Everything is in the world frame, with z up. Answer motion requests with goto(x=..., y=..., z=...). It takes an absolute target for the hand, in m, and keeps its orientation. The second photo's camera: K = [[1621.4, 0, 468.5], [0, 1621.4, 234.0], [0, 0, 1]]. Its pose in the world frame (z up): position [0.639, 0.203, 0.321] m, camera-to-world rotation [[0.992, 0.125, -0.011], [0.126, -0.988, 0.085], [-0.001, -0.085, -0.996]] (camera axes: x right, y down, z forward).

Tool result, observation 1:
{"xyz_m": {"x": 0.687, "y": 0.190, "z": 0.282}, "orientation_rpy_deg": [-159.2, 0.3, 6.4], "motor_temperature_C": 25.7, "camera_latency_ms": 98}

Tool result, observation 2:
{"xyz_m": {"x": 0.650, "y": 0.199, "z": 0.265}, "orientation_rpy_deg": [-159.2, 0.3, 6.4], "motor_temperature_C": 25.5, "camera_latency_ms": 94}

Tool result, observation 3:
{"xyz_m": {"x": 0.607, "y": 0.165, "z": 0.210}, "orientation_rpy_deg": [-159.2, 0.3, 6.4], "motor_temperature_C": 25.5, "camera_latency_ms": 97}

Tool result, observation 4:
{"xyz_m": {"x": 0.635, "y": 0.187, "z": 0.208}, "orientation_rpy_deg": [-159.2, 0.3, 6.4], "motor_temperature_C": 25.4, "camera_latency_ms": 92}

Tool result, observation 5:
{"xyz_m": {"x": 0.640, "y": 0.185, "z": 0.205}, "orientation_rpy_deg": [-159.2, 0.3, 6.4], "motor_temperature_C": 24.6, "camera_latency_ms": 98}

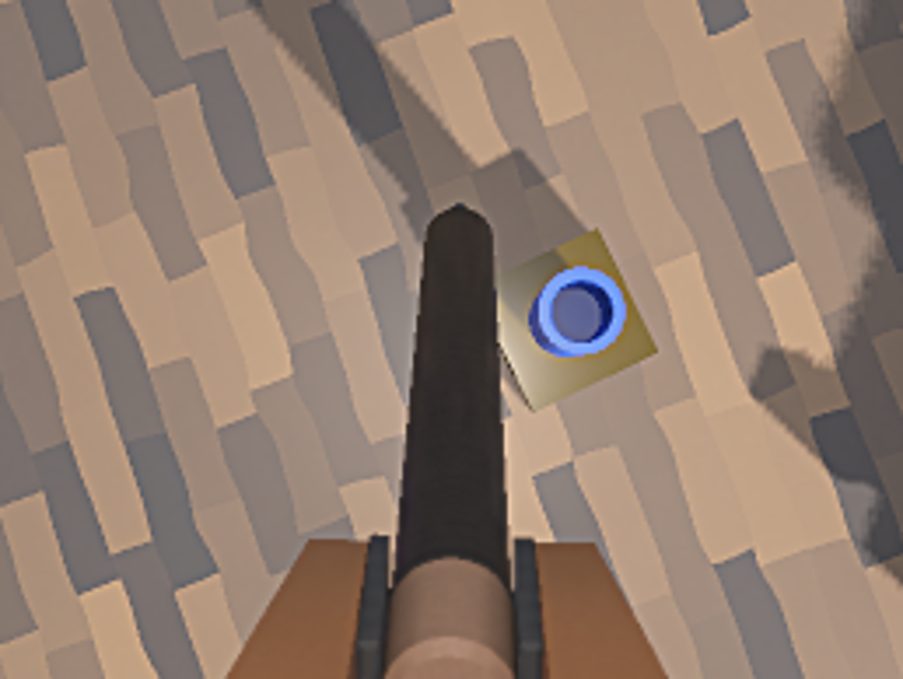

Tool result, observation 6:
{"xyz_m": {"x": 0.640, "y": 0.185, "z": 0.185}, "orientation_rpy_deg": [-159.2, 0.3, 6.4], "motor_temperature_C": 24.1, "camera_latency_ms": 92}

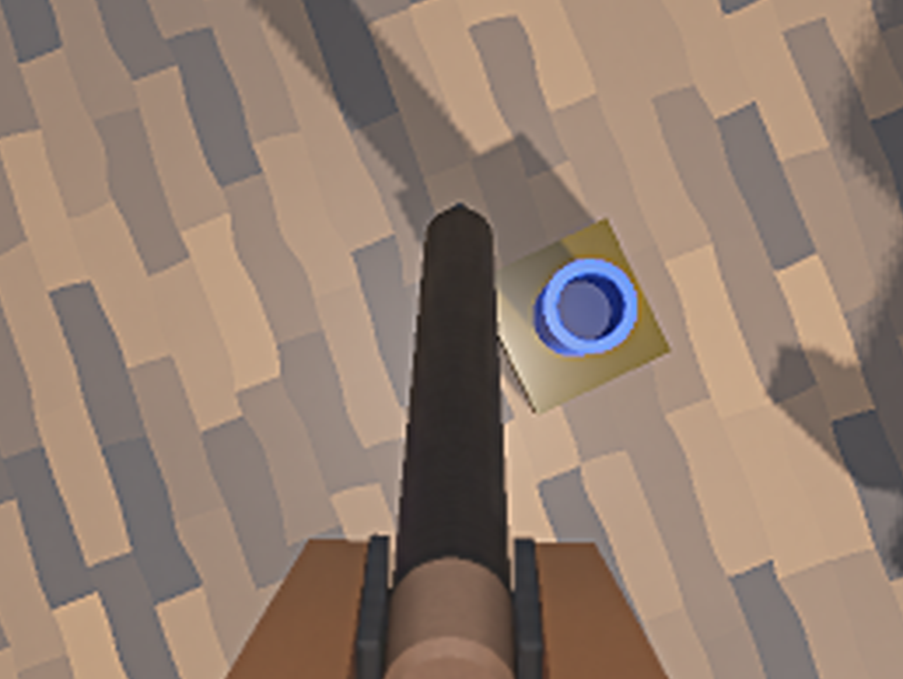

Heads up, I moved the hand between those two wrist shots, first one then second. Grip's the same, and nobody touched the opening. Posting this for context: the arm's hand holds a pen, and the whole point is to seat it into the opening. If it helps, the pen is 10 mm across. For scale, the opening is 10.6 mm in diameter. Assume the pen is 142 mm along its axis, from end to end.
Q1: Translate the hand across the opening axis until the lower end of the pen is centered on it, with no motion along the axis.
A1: goto(x=0.663, y=0.172, z=0.185)
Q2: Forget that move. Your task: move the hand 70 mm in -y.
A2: goto(x=0.640, y=0.115, z=0.185)
